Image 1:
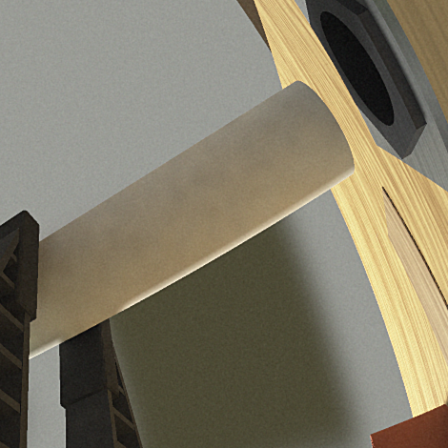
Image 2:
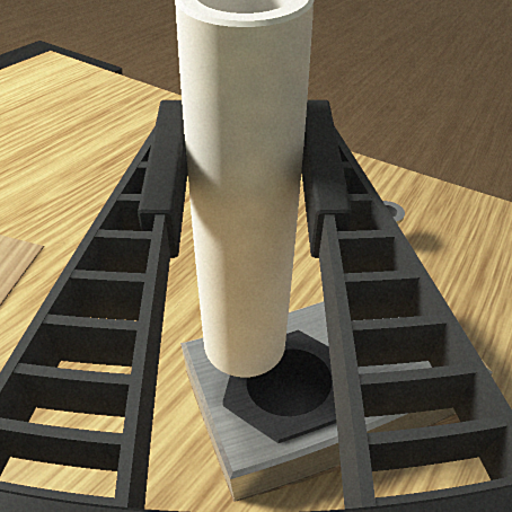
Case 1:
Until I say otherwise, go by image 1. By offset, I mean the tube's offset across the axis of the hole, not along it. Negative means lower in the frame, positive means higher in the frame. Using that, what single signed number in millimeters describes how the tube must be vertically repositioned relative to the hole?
+8 mm
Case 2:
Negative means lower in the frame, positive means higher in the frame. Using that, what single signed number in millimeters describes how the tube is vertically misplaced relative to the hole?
-8 mm
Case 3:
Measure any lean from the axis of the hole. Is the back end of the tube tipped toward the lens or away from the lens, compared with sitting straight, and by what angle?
Toward the lens, 8°
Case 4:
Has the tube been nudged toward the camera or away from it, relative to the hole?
Away from it
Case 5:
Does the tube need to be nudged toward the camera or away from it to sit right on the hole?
Toward it
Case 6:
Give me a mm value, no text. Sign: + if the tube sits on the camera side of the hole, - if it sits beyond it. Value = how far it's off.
-16
